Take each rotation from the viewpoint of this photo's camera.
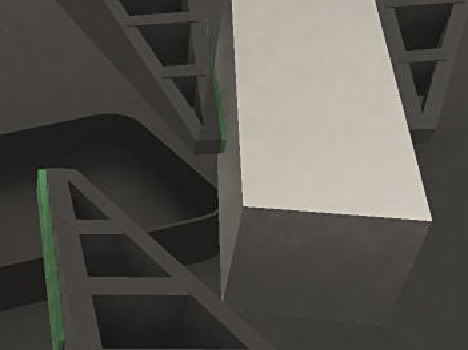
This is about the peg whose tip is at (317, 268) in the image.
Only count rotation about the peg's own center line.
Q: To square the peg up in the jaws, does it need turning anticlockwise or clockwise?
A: Anticlockwise
